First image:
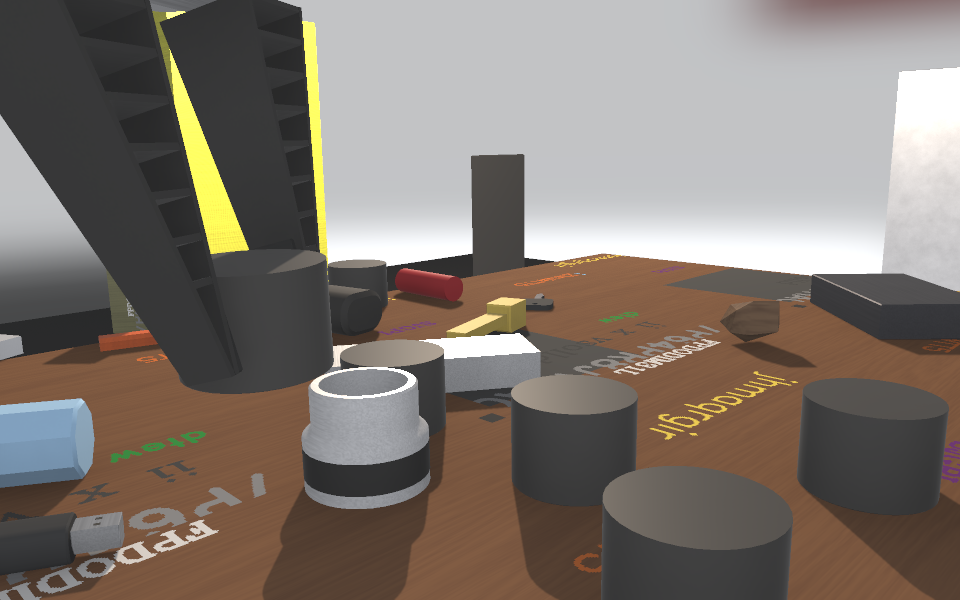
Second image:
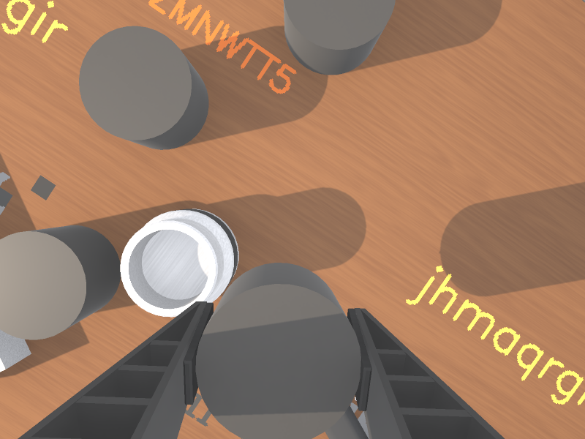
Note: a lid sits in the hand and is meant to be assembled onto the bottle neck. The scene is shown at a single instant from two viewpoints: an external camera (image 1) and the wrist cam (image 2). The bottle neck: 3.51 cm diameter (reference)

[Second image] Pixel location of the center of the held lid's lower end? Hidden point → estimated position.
(278, 325)
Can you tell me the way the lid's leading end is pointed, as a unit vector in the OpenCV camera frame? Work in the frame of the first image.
[0.03, 0.97, 0.23]
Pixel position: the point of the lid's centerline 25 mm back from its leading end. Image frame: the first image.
(249, 279)
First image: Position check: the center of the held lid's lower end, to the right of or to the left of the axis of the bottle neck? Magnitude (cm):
left, 3.0 cm
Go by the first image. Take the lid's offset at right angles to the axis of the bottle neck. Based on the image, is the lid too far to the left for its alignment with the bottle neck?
Yes
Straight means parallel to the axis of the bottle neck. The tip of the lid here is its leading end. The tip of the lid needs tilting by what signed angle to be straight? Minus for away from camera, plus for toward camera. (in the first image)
+1.7°
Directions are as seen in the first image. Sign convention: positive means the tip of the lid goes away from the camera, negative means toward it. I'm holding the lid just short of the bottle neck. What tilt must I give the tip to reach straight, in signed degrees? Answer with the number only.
-1.7
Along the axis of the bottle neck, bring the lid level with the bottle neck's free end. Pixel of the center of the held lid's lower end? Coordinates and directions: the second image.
(280, 310)
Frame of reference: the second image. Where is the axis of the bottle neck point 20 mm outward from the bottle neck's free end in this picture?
(148, 281)
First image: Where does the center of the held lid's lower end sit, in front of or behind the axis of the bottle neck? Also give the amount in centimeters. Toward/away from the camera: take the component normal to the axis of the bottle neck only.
in front, 3.0 cm
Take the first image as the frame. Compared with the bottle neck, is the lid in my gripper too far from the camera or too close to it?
It's too close to the camera.
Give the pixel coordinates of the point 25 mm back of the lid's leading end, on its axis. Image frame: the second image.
(279, 357)
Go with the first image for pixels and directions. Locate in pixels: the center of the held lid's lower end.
(258, 368)
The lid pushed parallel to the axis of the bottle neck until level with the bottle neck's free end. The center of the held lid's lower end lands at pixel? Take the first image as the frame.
(262, 422)
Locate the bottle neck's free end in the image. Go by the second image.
(168, 269)
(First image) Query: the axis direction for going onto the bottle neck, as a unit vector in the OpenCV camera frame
[0.01, 0.98, 0.20]
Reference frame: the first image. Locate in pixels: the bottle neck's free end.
(363, 381)
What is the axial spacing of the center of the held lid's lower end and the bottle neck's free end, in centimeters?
1.5 cm
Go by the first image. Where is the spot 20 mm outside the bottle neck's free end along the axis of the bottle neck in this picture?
(360, 321)
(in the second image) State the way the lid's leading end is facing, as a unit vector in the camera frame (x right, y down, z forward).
[-0.04, -0.05, 1.00]
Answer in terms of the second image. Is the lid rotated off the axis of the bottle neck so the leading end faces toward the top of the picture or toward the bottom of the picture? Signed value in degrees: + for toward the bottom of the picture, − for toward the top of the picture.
-0.2
